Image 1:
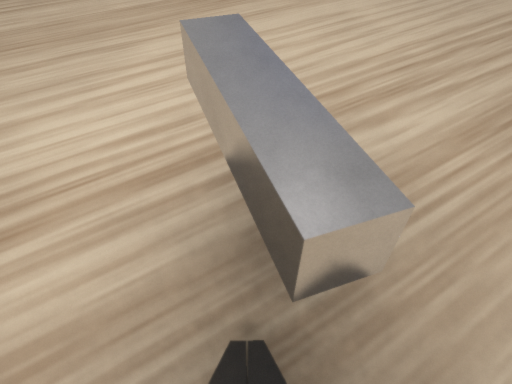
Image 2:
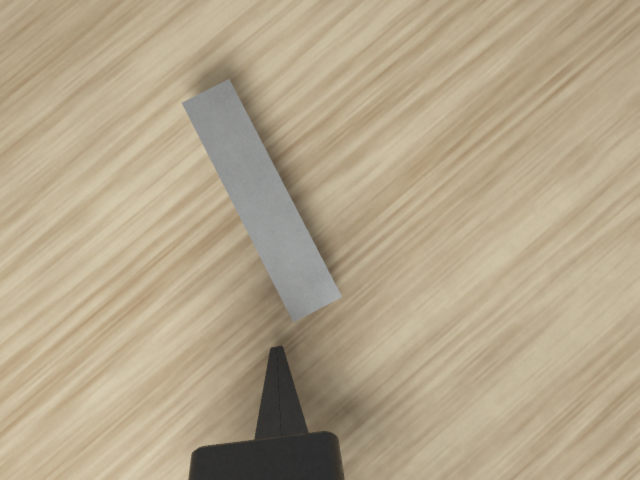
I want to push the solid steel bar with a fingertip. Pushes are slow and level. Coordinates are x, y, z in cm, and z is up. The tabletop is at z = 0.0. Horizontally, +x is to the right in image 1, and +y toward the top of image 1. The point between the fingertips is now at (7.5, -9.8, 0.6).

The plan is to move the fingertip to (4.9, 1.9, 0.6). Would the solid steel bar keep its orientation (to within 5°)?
Yes.
